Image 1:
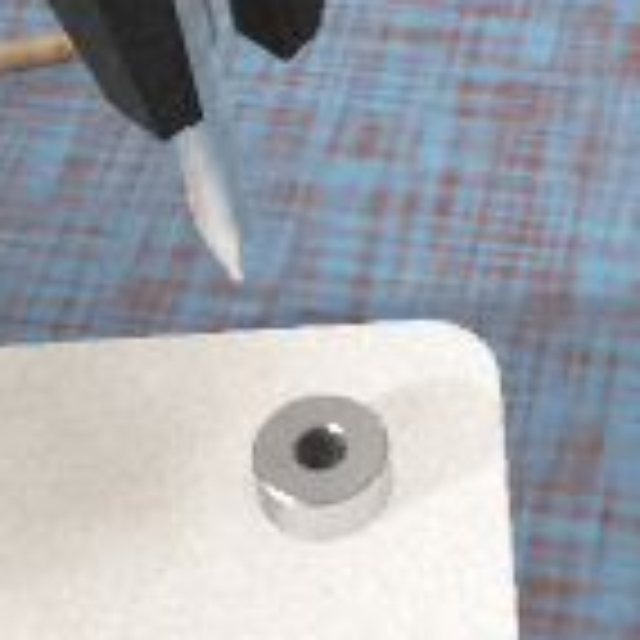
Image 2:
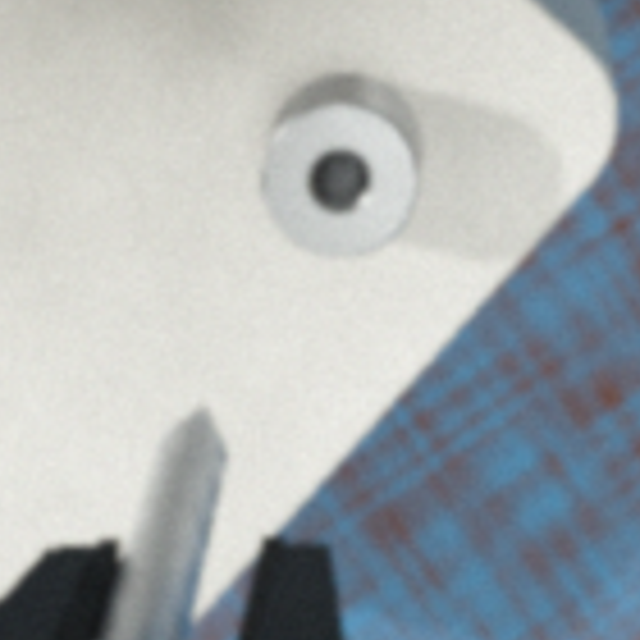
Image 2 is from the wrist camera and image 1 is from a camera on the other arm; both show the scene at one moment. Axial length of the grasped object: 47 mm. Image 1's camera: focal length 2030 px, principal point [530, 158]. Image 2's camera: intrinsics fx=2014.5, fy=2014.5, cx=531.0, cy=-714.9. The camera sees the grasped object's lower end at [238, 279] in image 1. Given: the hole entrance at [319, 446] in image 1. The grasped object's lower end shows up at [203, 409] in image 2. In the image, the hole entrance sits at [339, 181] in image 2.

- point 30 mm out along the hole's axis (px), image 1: [294, 280]
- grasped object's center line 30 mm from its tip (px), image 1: [186, 45]
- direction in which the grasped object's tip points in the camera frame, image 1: [0.06, 0.75, 0.66]
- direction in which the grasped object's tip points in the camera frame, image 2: [-0.04, 0.10, 0.99]
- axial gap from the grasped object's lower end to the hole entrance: 39 mm
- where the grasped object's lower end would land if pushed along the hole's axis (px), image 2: [259, 201]
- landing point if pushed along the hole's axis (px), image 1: [277, 499]
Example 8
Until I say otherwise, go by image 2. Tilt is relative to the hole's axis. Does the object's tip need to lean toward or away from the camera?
It needs to lean toward the camera.
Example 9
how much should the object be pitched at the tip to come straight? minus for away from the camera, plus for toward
+6°
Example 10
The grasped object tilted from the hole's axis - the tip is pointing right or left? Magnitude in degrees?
0 deg
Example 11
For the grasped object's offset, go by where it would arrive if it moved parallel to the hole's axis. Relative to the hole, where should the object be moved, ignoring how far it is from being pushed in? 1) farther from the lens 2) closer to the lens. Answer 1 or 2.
2
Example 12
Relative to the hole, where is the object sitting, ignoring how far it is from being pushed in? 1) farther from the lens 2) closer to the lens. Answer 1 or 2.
1
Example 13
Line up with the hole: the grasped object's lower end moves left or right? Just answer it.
right
